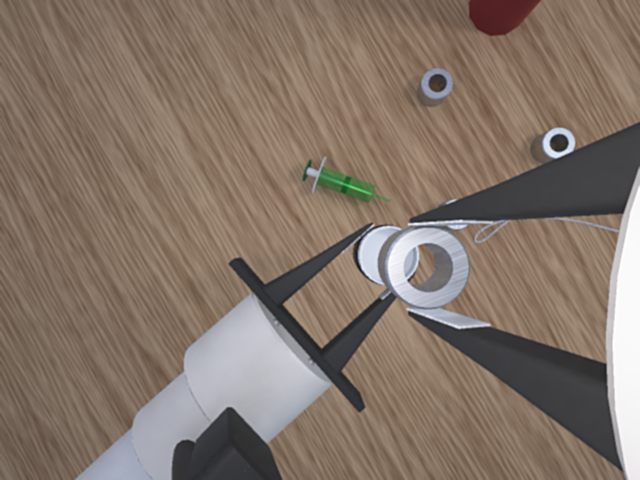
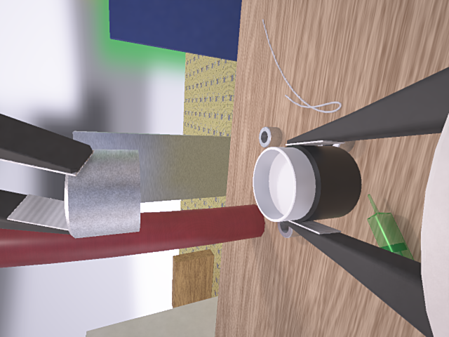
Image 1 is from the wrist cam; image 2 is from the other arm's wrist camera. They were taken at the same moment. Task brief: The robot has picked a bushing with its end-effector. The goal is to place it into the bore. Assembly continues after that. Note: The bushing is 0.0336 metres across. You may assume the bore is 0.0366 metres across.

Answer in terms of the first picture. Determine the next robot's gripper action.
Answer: It's lined up and straight, so push it straight in.
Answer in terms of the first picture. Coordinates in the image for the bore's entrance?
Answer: [389, 255]
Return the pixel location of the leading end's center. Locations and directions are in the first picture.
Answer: [413, 263]
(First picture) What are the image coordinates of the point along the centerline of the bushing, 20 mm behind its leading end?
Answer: [426, 267]
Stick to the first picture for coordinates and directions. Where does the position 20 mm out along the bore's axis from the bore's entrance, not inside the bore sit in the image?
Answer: [395, 257]
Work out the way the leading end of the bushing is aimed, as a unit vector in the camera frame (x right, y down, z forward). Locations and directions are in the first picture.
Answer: [0.03, 0.00, 1.00]
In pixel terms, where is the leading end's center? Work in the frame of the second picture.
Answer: [138, 190]
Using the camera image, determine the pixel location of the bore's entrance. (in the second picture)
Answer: [270, 184]
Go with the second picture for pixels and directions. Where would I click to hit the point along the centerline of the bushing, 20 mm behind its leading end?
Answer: [82, 192]
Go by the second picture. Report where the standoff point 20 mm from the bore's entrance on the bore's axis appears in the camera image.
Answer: [236, 185]
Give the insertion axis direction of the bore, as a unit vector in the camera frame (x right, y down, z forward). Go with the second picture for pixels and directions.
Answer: [0.92, -0.01, 0.39]
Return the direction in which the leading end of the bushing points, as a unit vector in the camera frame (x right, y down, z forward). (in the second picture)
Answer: [0.92, -0.01, 0.39]
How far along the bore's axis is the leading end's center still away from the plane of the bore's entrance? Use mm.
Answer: 66 mm
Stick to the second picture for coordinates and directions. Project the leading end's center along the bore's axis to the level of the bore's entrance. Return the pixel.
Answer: [271, 184]
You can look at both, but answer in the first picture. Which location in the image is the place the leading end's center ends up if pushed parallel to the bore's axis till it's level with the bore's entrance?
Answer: [388, 256]
